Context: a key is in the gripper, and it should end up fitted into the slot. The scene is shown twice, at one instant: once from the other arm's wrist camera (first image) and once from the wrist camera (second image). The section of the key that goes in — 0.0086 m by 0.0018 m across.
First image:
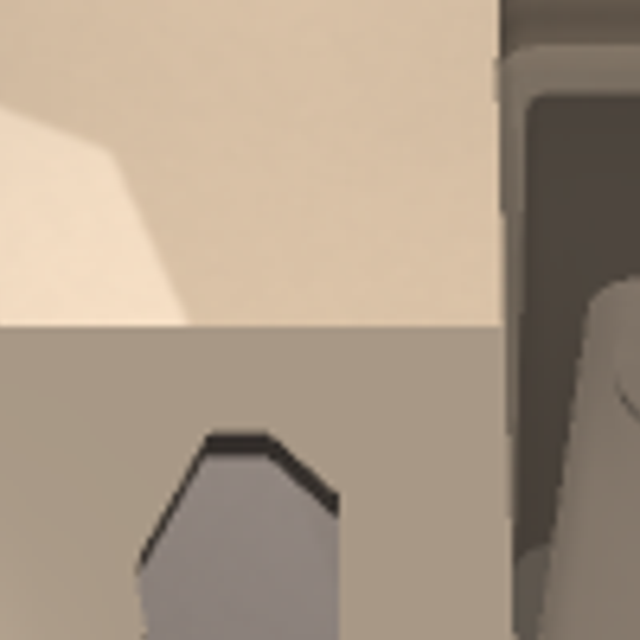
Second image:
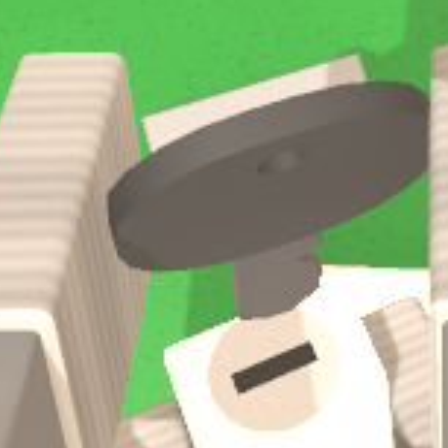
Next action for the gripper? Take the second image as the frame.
Tilt the key's tail end 2.6° left and 13.4° away from the camera, pivoting on its tip. Turn it 3.7° counterclockwise, as seen from its tail end. Move the key 1.8 mm left. Then slide it straight in.
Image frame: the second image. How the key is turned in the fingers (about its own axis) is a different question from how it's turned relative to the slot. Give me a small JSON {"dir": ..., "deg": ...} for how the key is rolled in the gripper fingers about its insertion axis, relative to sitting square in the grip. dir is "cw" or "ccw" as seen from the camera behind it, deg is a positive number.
{"dir": "ccw", "deg": 19.6}
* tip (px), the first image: [236, 444]
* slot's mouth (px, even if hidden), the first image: [267, 194]
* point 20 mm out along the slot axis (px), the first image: [286, 566]
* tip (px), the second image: [279, 305]
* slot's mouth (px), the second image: [274, 367]
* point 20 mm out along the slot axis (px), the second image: [255, 280]
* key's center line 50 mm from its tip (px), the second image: [277, 133]
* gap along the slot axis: 13.2 mm
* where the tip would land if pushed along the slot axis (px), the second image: [290, 360]
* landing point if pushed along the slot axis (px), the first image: [222, 195]
